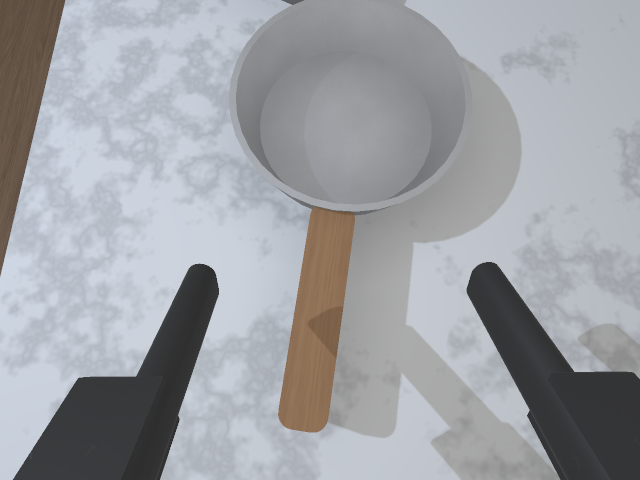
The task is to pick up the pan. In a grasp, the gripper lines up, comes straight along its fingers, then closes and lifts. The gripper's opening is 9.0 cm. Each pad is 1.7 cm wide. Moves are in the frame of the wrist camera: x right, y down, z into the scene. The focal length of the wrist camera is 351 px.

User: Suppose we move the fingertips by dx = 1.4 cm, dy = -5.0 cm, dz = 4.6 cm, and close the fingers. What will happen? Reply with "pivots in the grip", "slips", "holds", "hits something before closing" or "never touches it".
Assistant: hits something before closing

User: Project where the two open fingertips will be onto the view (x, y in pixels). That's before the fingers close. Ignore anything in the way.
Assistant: [274, 167] and [457, 167]

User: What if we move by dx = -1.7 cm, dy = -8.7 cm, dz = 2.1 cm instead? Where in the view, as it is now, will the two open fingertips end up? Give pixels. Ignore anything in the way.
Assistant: [191, 66] and [405, 66]

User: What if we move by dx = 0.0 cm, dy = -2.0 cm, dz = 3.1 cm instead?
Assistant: [238, 228] and [439, 227]
